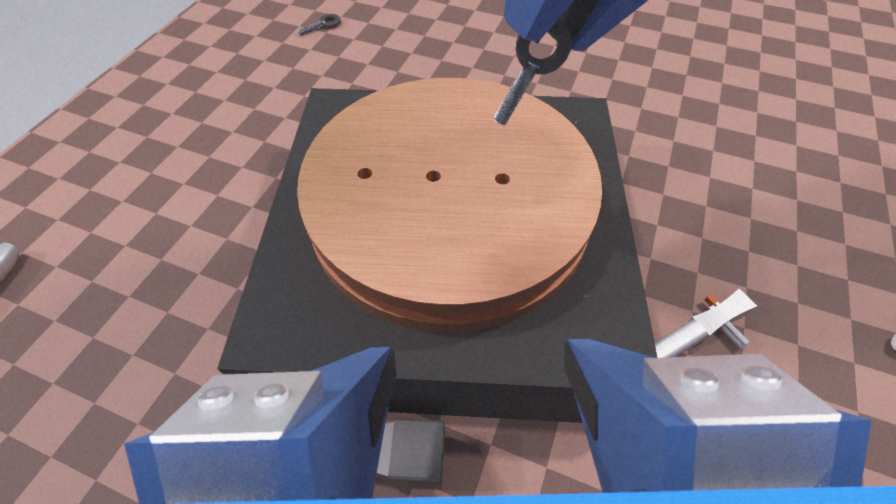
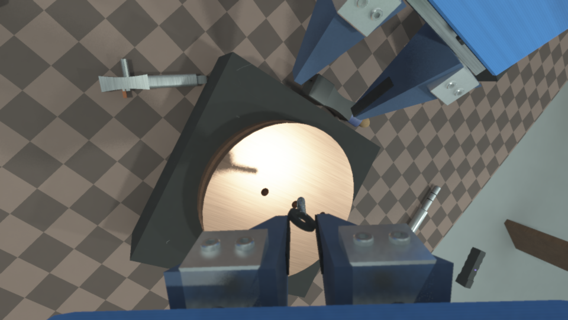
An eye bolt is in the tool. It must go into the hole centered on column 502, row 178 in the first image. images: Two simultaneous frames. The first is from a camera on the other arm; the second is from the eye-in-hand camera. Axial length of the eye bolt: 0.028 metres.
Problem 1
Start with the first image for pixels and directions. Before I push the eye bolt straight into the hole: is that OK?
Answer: Not yet. Tilt the eye bolt's back end 22.4° left and 15.7° closer to the camera, pivoting on its tip. Shift the eye bolt 2.9 mm right and 8.2 mm farther from the camera. Then slide it straight in.
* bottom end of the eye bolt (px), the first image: (499, 121)
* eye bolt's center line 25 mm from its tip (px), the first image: (550, 32)
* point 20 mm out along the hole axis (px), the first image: (508, 131)
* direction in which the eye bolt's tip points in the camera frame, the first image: [-0.41, 0.66, 0.63]
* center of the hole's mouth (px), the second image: (264, 192)
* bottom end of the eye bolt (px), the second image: (301, 200)
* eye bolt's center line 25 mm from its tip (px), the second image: (302, 223)
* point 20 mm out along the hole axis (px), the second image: (279, 204)
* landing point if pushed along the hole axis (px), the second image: (276, 182)
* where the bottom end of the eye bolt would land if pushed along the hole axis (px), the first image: (491, 196)
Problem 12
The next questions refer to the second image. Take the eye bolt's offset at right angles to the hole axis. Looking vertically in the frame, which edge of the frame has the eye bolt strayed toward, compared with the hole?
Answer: The top edge
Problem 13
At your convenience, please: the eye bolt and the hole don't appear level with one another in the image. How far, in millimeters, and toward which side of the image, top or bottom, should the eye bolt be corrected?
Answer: Toward the bottom, 5.1 mm
